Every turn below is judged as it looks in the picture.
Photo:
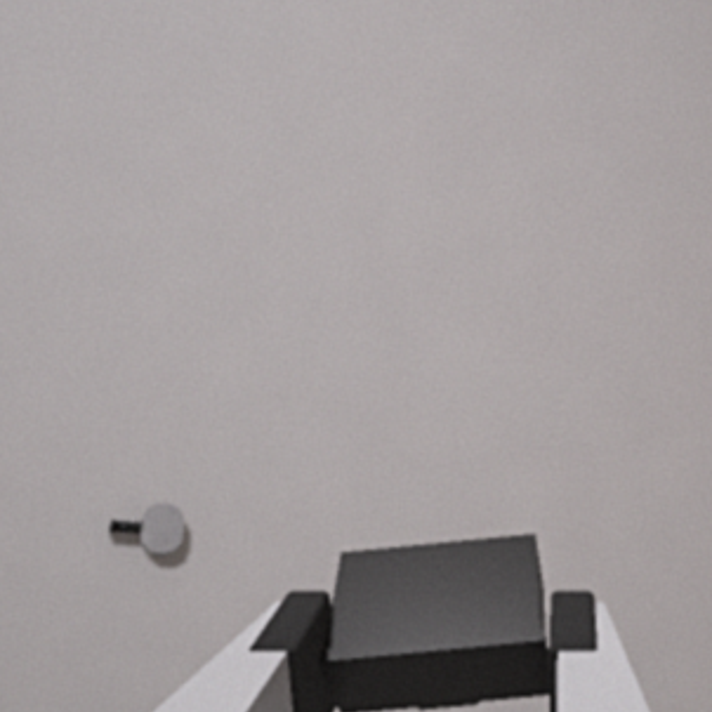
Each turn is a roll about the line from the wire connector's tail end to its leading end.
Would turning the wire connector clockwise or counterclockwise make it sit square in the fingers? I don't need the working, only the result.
Clockwise
